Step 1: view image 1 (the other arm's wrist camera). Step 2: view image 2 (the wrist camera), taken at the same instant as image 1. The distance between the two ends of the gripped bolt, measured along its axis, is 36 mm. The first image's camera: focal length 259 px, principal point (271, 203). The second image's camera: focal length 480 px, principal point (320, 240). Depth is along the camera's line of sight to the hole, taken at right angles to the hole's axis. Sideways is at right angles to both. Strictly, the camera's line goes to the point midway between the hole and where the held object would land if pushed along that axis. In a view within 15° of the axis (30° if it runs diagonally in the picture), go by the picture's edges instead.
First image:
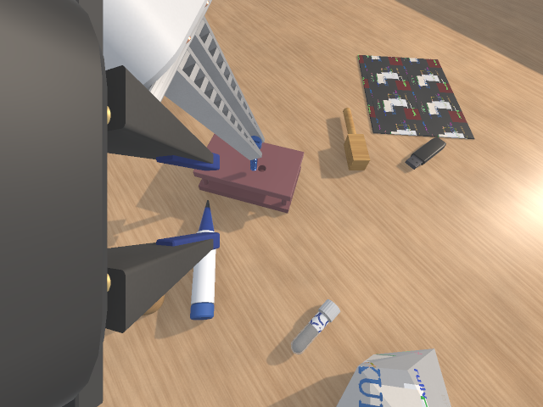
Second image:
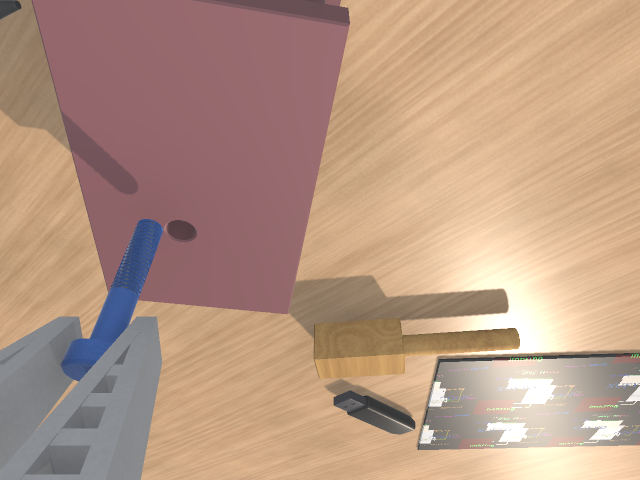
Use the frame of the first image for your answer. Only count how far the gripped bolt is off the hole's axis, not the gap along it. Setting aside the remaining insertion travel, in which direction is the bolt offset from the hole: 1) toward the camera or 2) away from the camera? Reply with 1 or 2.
1

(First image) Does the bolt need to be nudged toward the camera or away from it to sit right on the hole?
Away from it

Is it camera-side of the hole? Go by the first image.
Yes.

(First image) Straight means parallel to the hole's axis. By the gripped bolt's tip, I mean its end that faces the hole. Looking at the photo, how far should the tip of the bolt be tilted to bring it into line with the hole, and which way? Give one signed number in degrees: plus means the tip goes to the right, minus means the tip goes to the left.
3°

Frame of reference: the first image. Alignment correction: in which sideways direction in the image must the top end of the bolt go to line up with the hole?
Left

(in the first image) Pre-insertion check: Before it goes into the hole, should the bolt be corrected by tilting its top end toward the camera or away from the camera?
Its top end should be tilted 5° away from the camera.

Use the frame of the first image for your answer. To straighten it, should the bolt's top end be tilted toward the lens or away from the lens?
Away from the lens, 5 degrees.

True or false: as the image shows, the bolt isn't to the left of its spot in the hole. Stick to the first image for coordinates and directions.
False
